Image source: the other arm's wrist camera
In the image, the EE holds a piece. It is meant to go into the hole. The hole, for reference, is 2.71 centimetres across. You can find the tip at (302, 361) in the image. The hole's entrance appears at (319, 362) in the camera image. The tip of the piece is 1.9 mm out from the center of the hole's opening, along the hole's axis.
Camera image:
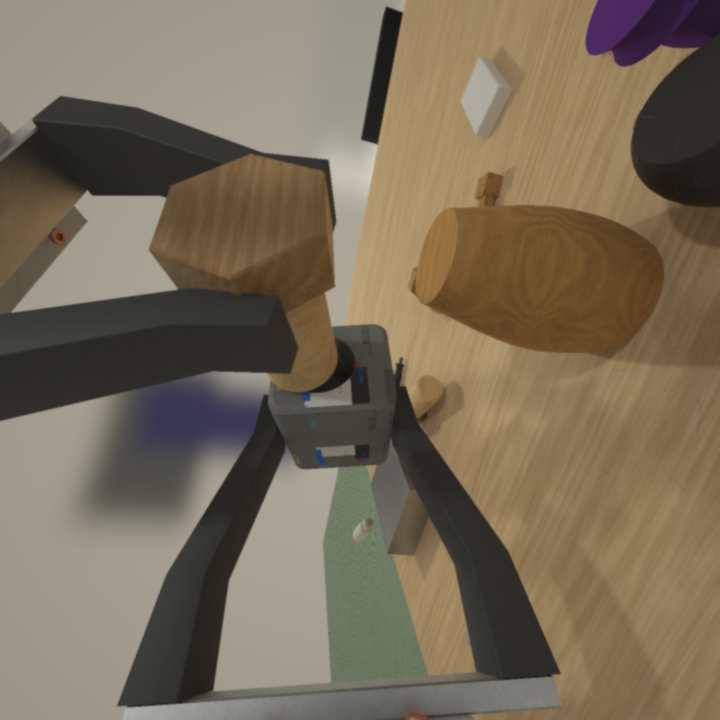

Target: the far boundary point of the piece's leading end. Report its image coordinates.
(297, 337)

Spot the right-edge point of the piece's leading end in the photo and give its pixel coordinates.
(332, 354)

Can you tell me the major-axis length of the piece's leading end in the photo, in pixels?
62

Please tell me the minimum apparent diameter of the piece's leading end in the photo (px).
52

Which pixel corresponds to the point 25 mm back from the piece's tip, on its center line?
(286, 320)

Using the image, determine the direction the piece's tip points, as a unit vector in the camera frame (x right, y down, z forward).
[0.06, 0.49, 0.87]

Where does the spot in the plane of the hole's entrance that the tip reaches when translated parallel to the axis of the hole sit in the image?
(303, 364)

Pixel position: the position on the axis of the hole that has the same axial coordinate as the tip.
(318, 359)

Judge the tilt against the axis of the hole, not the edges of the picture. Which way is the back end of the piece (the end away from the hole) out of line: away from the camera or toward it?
Toward it

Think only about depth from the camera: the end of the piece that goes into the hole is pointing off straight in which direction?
Away from the camera

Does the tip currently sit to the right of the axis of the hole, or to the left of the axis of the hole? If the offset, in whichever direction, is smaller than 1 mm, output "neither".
Left

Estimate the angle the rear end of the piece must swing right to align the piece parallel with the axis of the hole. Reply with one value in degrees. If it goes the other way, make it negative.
4

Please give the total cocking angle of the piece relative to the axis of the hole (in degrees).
8
